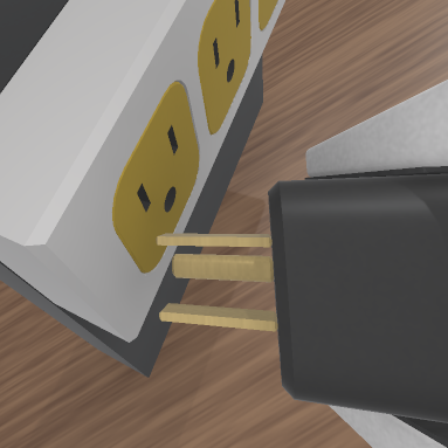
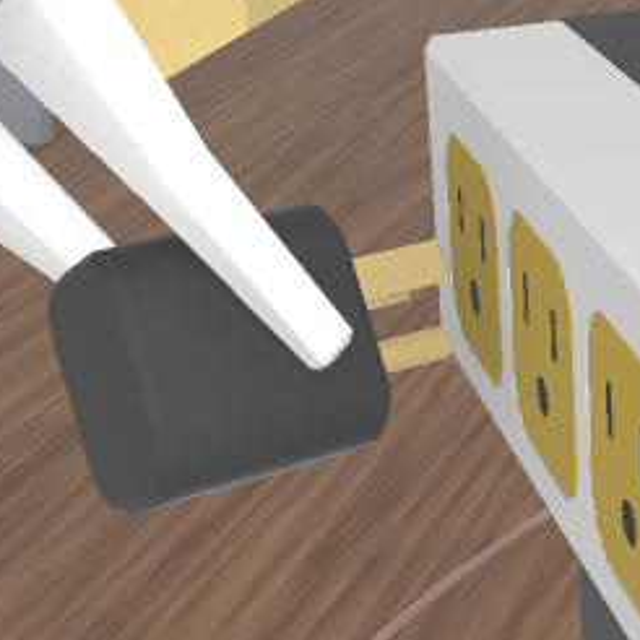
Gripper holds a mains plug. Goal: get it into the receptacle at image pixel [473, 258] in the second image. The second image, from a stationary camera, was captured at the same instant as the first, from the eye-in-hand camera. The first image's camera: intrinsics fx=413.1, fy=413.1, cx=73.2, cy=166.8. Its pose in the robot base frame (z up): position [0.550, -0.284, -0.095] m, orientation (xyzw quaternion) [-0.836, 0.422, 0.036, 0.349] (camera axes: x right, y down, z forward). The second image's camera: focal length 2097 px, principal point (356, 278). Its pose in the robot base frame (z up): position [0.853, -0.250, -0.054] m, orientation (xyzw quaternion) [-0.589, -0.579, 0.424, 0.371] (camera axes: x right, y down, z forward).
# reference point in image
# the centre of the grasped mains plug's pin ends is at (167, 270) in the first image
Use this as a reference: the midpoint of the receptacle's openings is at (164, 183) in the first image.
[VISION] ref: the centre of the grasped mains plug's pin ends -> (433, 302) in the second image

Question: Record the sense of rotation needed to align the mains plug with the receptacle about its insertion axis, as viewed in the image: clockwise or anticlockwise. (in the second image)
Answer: clockwise
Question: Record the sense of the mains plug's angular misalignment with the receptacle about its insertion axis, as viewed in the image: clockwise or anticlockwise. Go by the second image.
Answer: anticlockwise
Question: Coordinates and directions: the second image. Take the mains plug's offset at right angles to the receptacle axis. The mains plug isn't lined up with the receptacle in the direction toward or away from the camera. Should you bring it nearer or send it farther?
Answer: Nearer
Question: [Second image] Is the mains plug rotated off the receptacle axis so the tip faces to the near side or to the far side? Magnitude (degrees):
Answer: Far side, 18.4°
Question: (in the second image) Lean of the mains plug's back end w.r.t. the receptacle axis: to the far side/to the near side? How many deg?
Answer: Near side, 18.4°
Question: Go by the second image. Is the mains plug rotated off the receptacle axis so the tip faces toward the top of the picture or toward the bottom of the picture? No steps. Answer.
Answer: Up
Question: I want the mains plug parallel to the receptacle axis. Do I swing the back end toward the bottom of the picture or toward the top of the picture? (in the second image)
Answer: Up
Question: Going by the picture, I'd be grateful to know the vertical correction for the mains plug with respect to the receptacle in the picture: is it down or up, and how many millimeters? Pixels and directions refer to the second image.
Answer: Up, 5.5 mm
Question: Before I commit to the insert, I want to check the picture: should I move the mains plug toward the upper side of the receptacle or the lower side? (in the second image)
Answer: Move it toward the upper side in the picture.
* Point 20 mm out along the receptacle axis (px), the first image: (281, 215)
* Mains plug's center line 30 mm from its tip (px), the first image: (355, 278)
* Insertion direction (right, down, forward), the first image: [-0.80, -0.23, 0.55]
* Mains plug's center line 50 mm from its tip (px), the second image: (124, 382)
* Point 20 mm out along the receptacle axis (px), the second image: (333, 277)
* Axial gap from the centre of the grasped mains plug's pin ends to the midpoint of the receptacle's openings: 3.5 mm
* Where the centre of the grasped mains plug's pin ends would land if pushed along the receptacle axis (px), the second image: (456, 299)
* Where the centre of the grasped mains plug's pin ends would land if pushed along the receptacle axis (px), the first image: (150, 263)
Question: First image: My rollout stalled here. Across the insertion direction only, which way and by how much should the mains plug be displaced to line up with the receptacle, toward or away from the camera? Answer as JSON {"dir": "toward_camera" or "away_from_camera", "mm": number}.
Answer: {"dir": "toward_camera", "mm": 5.8}
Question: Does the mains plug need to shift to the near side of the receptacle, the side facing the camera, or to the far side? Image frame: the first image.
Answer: near
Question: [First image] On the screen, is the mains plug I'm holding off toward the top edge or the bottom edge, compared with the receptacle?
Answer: bottom
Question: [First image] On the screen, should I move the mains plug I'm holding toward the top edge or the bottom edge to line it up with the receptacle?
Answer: top
